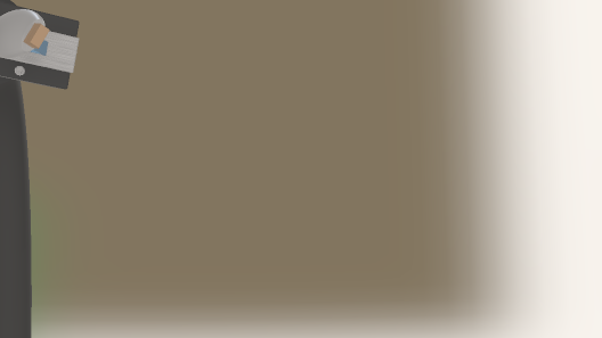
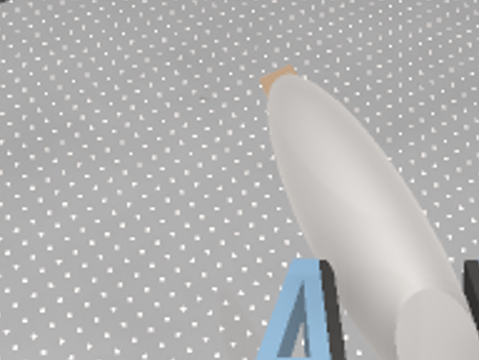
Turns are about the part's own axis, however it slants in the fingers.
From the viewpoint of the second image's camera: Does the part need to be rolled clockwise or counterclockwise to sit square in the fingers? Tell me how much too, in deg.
clockwise, 21°
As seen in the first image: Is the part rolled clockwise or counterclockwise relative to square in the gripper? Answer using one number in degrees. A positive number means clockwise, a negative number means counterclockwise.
+21
